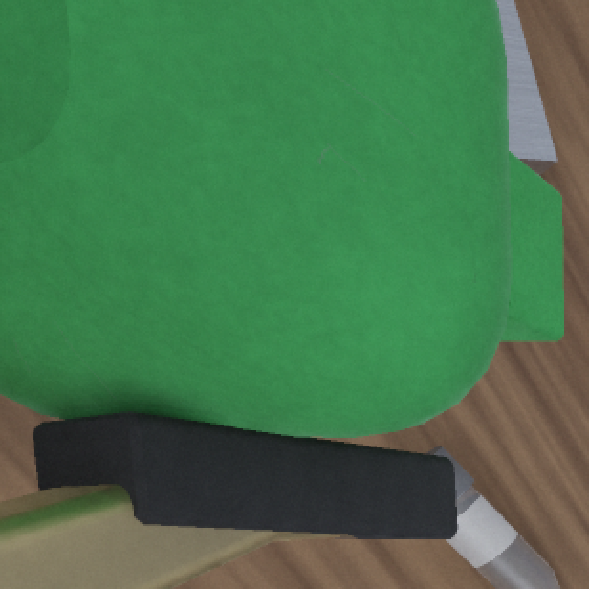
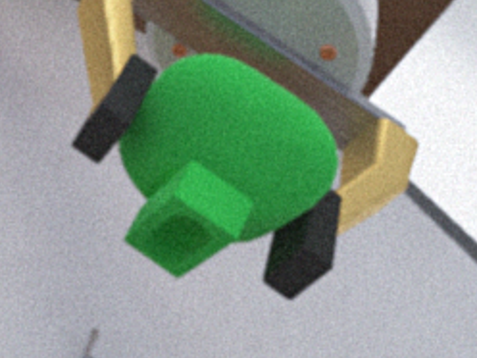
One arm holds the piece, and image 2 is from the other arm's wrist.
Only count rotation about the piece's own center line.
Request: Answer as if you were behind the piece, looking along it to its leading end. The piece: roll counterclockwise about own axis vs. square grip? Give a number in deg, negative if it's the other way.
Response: -1
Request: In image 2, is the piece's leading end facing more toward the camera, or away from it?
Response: toward
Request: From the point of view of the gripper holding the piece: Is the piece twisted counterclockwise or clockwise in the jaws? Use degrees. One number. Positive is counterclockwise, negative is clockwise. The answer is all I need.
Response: -1
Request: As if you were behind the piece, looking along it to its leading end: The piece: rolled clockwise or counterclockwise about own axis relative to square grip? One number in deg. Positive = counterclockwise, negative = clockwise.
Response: -1
